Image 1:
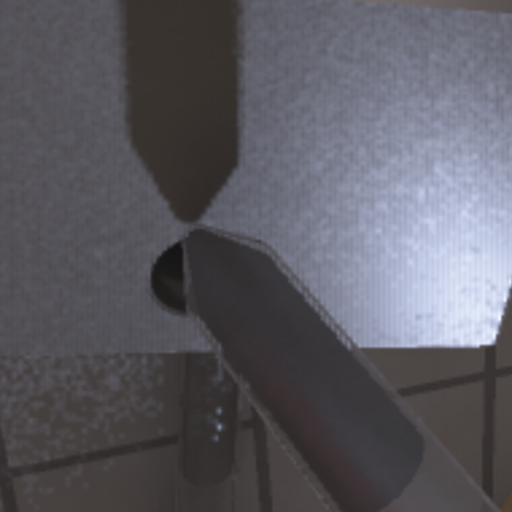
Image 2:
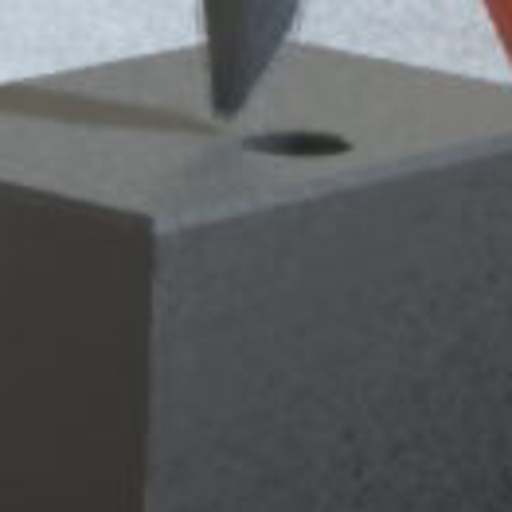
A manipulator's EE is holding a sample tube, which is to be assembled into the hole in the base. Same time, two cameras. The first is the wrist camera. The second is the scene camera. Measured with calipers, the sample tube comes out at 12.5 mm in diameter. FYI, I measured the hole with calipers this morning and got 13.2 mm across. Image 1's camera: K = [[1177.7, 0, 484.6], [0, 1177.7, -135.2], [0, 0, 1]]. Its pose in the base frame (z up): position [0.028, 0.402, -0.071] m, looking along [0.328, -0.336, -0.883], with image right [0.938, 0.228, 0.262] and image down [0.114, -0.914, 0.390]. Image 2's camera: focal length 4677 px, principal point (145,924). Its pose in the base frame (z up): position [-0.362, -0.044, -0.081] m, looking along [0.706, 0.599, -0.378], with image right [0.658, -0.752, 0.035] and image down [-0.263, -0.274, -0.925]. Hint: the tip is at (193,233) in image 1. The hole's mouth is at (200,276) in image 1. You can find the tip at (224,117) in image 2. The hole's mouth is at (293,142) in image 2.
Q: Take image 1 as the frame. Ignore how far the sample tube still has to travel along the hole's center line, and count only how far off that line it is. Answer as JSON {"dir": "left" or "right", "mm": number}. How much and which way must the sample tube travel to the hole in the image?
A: {"dir": "right", "mm": 0.6}
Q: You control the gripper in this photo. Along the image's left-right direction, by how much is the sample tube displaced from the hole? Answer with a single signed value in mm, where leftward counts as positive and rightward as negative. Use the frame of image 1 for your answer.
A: +0.6 mm
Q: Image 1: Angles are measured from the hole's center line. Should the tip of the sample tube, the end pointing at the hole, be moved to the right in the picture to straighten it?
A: Yes
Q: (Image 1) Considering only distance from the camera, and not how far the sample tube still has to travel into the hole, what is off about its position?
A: It is too close to the camera
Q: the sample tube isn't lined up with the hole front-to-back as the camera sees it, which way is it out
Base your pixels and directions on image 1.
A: forward, toward the camera
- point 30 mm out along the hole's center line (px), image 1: (213,462)
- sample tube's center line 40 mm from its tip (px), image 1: (357,441)
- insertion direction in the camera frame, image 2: [-0.04, 0.93, 0.38]
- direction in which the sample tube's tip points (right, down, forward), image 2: [-0.22, 0.97, 0.03]
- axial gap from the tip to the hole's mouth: 1.8 mm
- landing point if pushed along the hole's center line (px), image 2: (223,132)
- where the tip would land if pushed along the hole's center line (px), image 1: (192,224)
